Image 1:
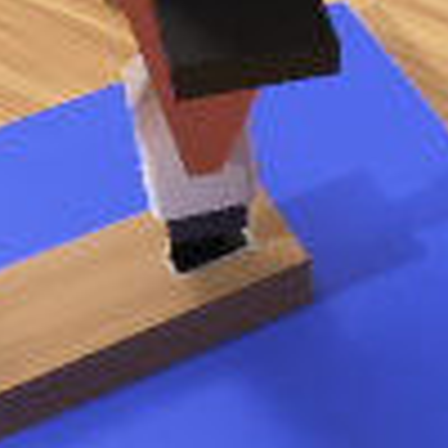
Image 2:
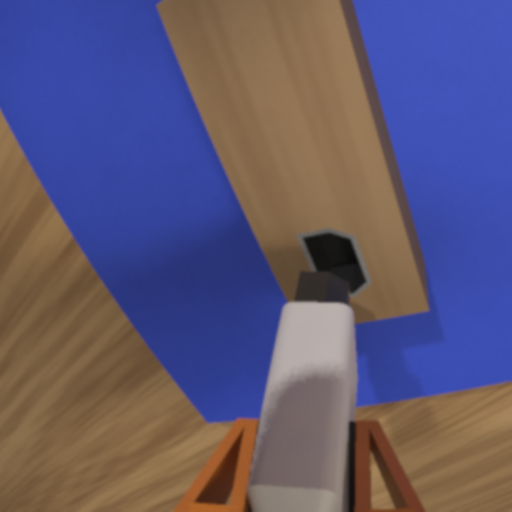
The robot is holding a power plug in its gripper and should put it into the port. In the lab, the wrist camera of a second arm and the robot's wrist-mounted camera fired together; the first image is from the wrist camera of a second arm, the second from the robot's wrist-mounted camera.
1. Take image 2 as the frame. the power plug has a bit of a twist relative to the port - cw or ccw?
cw

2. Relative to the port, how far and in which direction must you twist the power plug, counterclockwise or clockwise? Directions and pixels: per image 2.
Twist it 14° counterclockwise.

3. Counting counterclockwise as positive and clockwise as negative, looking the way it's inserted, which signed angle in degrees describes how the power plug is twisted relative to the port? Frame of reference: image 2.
-14°

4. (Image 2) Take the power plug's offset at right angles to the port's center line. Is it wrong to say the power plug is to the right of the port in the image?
Yes

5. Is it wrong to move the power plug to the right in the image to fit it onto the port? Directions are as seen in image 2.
No

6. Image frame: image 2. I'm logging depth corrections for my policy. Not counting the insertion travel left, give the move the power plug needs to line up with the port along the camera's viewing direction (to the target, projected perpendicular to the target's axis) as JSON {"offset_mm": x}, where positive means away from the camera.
{"offset_mm": -1}

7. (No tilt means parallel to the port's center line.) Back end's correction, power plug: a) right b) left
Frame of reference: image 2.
a

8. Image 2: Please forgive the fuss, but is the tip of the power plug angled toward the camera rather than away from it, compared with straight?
No

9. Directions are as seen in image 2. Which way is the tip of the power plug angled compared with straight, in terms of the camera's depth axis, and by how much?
Away from the camera, 2°

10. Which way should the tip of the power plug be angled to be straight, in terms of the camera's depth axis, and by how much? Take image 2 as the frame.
Toward the camera, 2°
